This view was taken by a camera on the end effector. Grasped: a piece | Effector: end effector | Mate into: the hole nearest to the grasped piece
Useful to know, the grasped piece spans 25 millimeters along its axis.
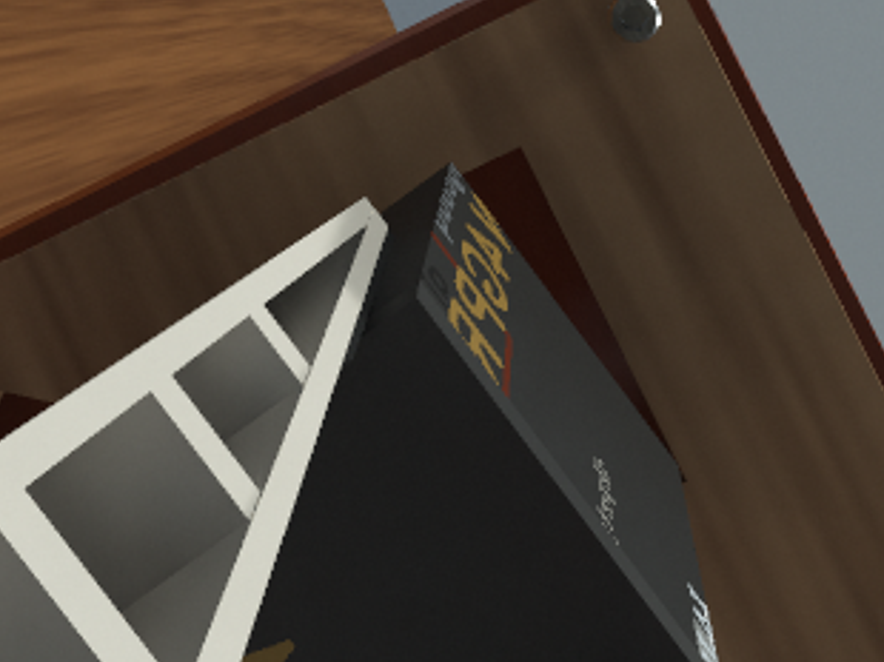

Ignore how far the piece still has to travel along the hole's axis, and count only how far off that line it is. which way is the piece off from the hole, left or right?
left
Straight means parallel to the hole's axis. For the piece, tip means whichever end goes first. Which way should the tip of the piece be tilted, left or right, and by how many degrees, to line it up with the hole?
Right, 5 degrees
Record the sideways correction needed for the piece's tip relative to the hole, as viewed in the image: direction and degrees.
Right, 5°
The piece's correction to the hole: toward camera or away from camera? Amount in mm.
Away from camera, 3.4 mm.
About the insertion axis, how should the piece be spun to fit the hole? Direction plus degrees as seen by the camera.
CW 10°
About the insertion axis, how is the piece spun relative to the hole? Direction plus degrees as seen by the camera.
CCW 10°
